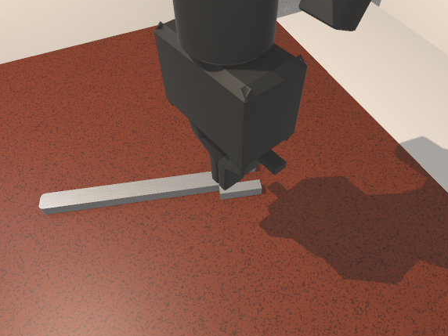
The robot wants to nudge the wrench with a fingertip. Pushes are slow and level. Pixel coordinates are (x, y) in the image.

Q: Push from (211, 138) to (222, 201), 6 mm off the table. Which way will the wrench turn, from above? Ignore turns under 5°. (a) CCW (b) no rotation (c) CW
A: c
